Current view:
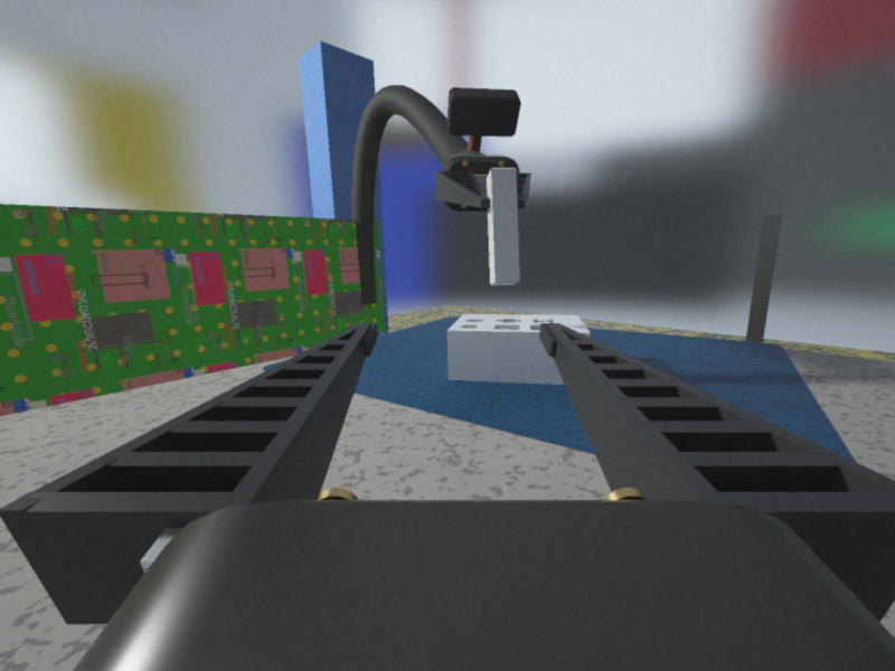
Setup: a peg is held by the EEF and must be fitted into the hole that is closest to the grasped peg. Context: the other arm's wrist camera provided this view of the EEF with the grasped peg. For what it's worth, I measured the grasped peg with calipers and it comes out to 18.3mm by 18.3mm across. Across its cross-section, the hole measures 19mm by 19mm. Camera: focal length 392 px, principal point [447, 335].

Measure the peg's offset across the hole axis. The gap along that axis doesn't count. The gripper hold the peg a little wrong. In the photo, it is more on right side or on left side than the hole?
Left side
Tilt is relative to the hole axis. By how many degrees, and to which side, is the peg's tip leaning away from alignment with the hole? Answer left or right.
2.4 degrees, right
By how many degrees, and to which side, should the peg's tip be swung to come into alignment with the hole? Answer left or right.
2.4 degrees, left
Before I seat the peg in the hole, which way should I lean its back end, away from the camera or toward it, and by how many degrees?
Toward the camera, by 10.7 degrees.
